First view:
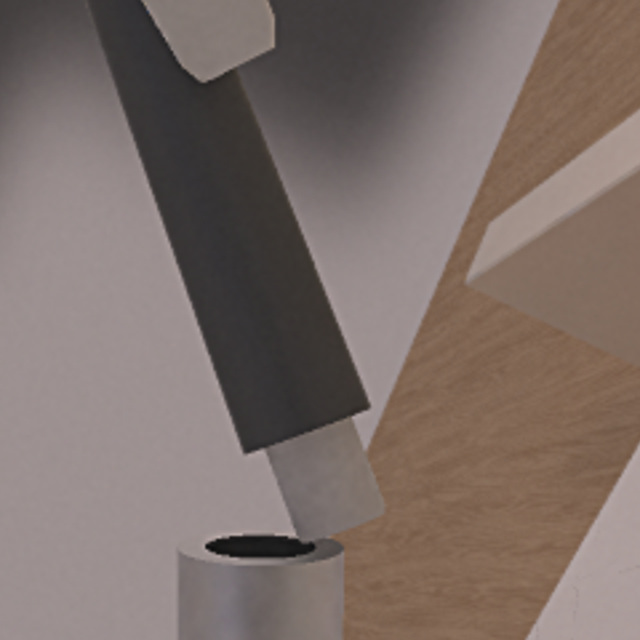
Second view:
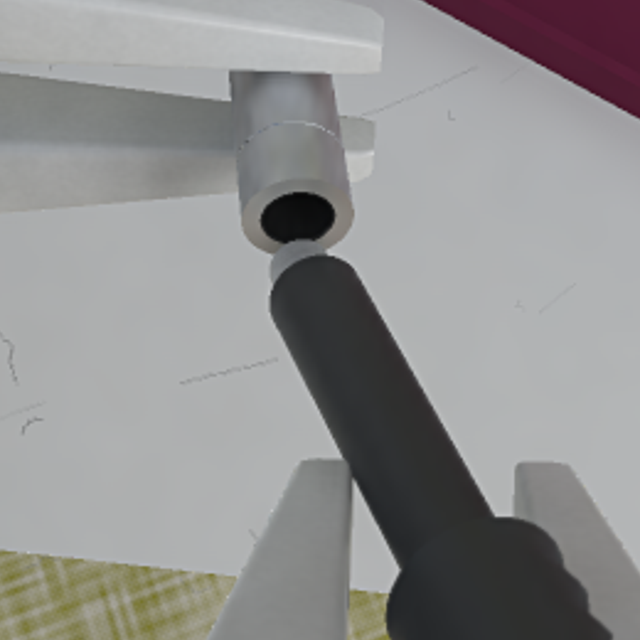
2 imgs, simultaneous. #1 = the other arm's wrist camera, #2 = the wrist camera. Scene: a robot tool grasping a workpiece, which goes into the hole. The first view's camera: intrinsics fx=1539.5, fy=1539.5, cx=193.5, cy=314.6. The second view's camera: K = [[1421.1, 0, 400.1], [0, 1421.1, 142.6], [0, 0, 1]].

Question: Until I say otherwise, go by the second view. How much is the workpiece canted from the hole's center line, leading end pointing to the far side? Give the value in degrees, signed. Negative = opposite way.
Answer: +19

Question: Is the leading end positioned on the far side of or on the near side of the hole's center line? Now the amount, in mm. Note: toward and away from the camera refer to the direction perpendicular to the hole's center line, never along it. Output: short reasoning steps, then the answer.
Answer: The second view: leading end at [298, 266], hole at [298, 218]
The first view: leading end at [343, 527], hole at [260, 546]
Let g be the gap along the axis, d the offset away from the second view's camera, and s the offset to the right in the second view
s ≈ -0.4 mm
In the second view it looks 4.2 mm out along the axis: 0.72 g + 0.69 d = 4.2
In the first view it looks 5.0 mm across the axis (right is positive): 0.99 d - 0.15 s = 5.0
Solving: g = 1.1 mm, d = 5.0 mm
=> far side, 5.0 mm

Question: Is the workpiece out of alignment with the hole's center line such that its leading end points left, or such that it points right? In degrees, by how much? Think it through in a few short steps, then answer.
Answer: Leading end at [298, 266]
30 mm back along its center line: [400, 454]
If it were straight, that would be at [335, 565]
The difference has a component of 76.6 px right
At about 13.77 px/mm, that's 76.6 / 13.77 = 5.6 mm
Its back end leans asin(5.6 / 30) = 11° that way, so its leading end points left
=> left, 11°
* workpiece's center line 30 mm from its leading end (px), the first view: [170, 65]
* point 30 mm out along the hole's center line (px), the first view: [262, 39]
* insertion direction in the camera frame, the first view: [0.00, 1.00, 0.07]
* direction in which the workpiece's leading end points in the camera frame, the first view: [0.35, 0.93, -0.08]
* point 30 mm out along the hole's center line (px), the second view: [334, 515]
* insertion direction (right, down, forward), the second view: [-0.14, -0.68, 0.72]
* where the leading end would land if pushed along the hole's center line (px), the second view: [297, 257]
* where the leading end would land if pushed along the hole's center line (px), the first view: [343, 546]

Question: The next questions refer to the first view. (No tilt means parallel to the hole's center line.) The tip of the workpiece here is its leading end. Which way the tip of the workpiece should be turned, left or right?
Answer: It should be turned to the left.

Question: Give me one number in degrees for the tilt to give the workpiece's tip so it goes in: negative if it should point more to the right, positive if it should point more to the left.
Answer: +21°
